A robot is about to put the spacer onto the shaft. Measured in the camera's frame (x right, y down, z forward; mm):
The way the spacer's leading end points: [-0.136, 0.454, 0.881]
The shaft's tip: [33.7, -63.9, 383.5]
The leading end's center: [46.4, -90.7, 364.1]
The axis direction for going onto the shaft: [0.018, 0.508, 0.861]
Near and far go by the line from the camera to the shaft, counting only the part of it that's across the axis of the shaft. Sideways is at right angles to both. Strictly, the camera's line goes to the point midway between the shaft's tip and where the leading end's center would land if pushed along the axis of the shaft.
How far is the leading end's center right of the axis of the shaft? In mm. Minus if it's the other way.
+11.3
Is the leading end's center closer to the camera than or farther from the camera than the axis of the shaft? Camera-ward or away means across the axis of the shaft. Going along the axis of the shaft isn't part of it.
Farther
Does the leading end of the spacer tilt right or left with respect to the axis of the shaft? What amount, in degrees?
Left, 9.2 degrees
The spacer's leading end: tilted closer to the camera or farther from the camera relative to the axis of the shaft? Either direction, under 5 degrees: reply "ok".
ok
